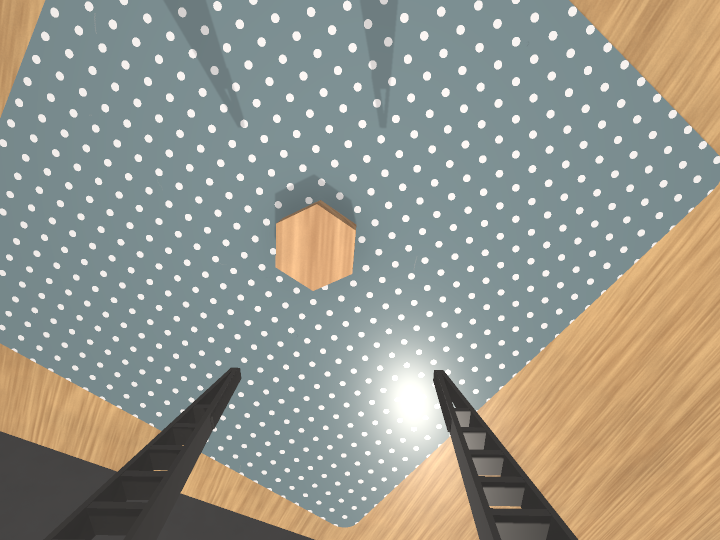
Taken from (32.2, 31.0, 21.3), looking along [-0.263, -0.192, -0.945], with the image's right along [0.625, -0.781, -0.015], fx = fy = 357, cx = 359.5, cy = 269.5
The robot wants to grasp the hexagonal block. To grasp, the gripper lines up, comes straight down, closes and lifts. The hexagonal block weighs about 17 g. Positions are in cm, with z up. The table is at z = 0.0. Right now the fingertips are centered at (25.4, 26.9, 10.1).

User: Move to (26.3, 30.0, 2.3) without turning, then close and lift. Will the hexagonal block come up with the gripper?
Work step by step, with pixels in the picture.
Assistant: Open fingertips: (249, 247) and (377, 248)
Their height above the table: 2.3 cm
Way in: clear.
Between the pads: nothing. They close 0.6 cm short of it.
Answer: No.
